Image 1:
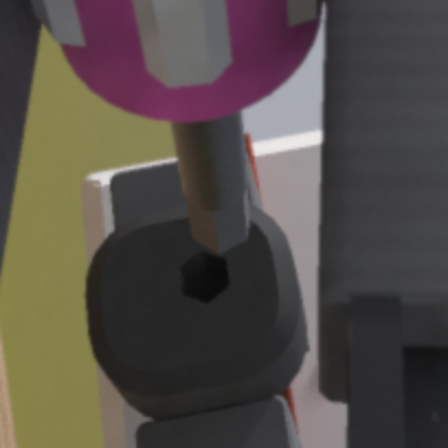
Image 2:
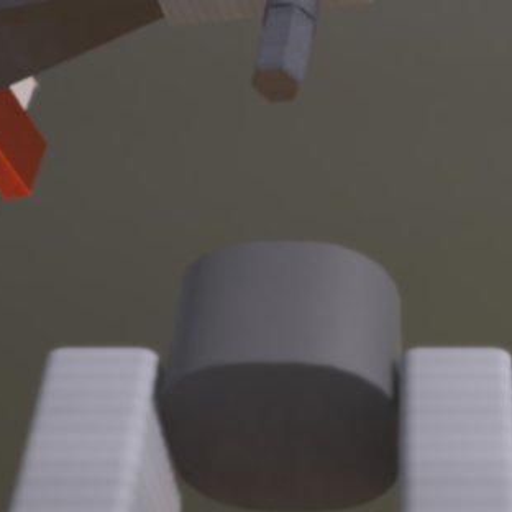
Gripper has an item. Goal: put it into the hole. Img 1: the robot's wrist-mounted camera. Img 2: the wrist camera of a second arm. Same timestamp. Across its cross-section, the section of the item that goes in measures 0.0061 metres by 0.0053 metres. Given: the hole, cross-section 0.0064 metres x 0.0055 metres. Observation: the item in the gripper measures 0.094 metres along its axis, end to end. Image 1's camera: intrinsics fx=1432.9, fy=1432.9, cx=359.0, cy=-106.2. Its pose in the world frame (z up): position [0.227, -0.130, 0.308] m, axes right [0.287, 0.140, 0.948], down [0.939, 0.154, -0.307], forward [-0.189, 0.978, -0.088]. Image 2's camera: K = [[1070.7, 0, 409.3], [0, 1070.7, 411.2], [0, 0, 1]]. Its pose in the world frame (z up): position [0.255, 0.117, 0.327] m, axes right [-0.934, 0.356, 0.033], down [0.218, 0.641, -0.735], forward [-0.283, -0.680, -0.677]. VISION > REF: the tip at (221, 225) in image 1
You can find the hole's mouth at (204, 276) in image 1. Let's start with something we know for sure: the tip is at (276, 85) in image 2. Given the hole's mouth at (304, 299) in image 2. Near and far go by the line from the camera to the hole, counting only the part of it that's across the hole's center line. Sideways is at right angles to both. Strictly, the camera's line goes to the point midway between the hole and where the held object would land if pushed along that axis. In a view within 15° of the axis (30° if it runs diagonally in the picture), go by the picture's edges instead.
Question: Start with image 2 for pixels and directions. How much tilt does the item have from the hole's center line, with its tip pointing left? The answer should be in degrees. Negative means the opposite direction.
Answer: 4
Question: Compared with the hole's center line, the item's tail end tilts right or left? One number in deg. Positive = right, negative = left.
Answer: 4
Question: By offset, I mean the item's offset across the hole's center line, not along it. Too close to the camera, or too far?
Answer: Too close.
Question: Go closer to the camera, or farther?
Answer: Farther.
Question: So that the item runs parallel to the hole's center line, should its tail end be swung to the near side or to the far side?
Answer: Far side
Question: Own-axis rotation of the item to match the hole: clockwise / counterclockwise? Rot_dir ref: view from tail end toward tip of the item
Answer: Counterclockwise
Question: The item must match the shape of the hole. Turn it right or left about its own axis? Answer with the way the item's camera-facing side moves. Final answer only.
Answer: Right
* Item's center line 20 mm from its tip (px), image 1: (208, 128)
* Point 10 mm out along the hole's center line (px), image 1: (192, 249)
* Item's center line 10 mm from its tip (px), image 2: (288, 25)
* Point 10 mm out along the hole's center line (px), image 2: (309, 227)
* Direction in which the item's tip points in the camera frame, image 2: [-0.08, 0.85, -0.52]
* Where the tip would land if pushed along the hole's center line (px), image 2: (255, 267)
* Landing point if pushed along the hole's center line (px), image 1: (250, 305)
